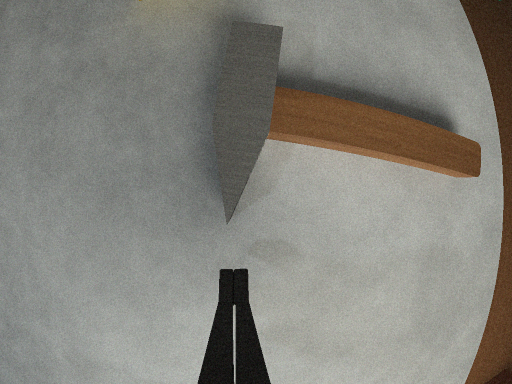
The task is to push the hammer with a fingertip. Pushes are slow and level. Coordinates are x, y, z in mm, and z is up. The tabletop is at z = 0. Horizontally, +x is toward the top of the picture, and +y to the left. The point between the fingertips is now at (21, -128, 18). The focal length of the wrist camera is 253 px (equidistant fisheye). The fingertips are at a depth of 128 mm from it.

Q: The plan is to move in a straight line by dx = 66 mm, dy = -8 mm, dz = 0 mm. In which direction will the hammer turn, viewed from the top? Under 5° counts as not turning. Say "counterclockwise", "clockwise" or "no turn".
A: clockwise

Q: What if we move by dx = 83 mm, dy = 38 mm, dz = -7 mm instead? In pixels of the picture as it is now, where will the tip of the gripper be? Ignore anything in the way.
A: (166, 117)

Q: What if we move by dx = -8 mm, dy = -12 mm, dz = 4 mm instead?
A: (257, 289)

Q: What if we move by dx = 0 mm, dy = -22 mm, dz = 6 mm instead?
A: (278, 275)
